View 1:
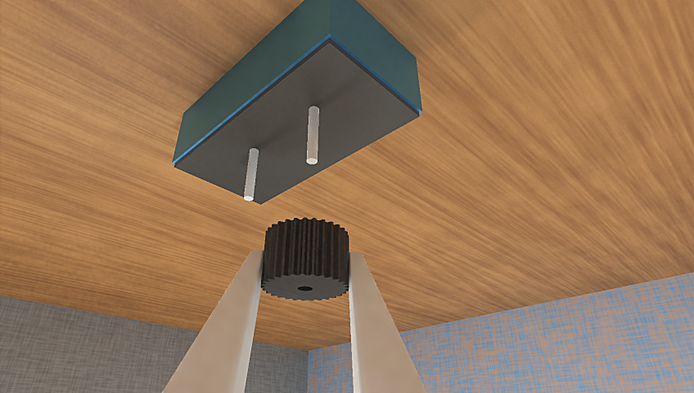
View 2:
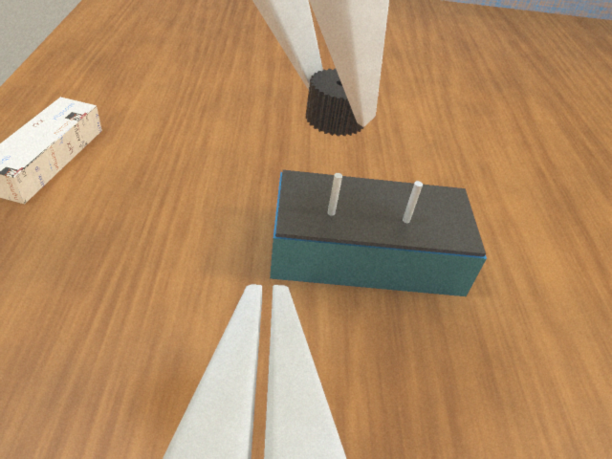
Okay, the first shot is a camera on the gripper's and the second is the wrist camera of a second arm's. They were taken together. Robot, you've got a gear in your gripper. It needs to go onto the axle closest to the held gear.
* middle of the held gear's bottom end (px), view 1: (307, 236)
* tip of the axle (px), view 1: (312, 161)
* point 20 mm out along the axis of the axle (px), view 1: (310, 197)
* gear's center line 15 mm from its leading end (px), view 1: (305, 271)
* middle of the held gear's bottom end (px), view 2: (335, 119)
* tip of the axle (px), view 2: (338, 175)
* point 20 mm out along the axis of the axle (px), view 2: (343, 149)
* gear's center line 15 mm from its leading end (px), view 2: (339, 94)
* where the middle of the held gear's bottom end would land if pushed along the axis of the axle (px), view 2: (324, 182)
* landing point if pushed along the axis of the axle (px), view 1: (311, 145)
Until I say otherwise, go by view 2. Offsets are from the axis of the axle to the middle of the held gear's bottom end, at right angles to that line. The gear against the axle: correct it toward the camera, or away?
away
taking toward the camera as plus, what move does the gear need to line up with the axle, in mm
-9 mm
